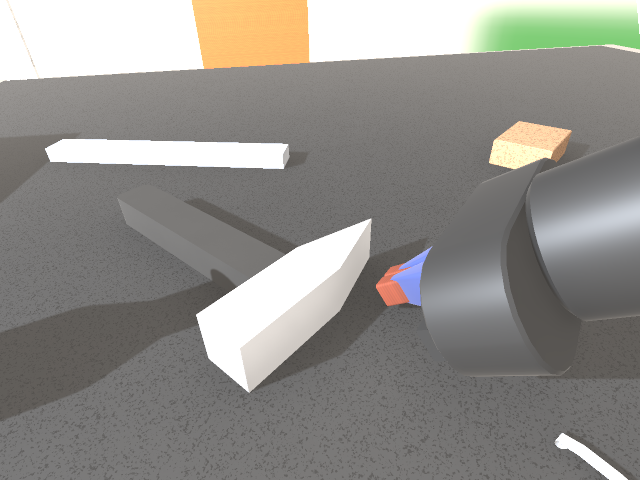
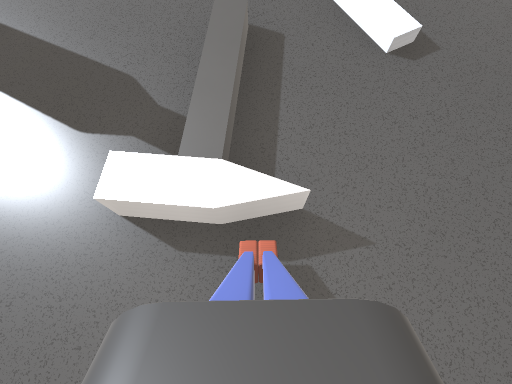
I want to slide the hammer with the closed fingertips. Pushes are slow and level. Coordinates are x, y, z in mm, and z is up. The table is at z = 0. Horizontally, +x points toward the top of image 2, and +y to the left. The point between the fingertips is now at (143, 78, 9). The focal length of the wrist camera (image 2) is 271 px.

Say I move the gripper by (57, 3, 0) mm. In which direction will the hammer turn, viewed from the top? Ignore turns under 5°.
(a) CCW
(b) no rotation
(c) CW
a
